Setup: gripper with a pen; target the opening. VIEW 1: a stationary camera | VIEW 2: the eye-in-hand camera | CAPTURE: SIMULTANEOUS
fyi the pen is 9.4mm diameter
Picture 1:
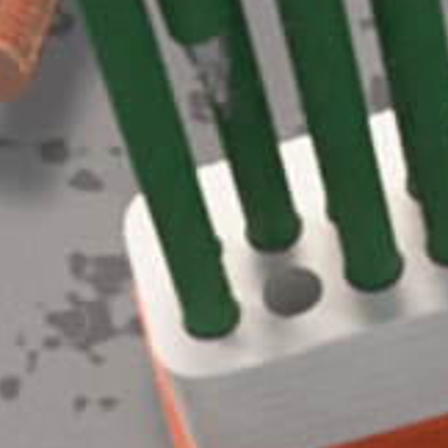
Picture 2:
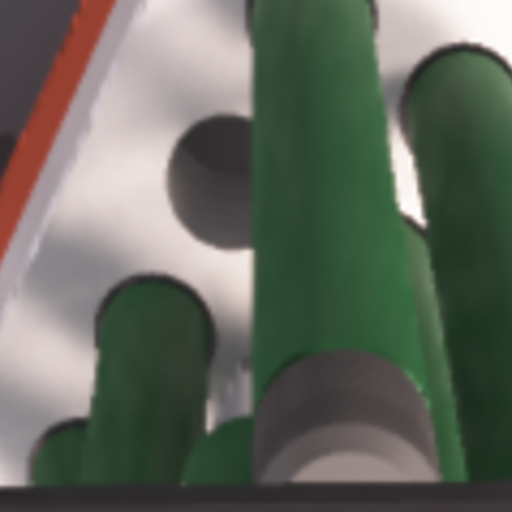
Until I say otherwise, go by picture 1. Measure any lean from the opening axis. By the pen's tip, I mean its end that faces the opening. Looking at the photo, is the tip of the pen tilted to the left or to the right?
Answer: To the right.
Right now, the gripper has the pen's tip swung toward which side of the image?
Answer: Right
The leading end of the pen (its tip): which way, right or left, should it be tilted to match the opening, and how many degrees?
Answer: Left, 2°
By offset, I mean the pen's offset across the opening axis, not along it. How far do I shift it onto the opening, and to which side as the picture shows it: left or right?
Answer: 2 mm to the right
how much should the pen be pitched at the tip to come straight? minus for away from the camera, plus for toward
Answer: -2°
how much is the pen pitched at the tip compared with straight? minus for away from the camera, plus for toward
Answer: +2°
